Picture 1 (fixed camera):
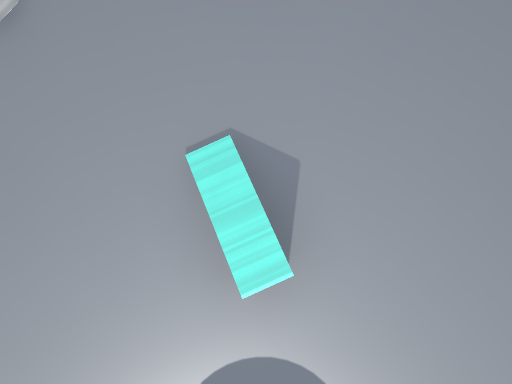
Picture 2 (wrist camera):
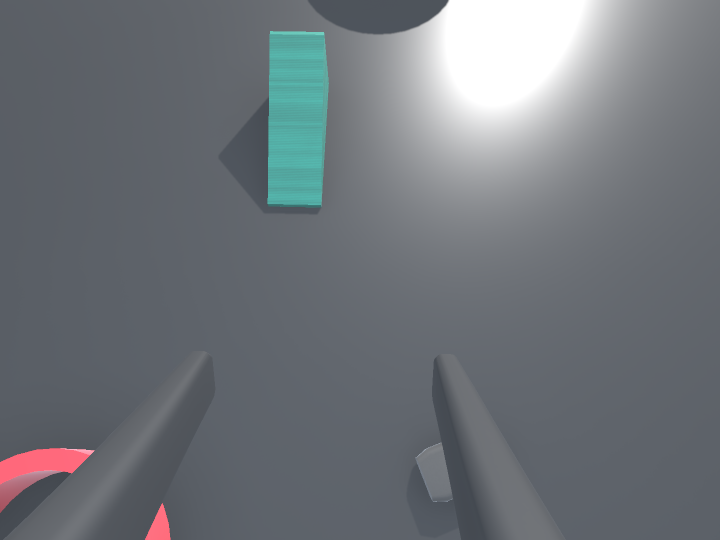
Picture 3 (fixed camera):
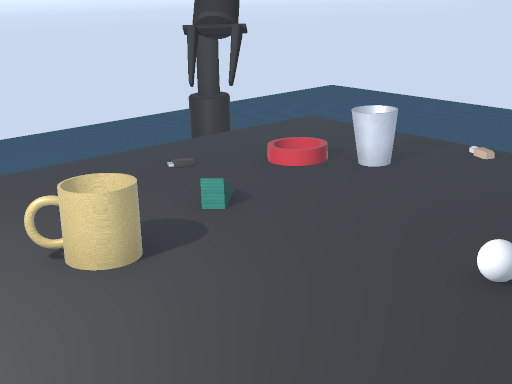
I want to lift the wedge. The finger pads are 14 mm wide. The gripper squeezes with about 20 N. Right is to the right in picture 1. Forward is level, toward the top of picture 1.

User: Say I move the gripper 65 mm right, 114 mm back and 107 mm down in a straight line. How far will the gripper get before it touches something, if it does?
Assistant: All the way
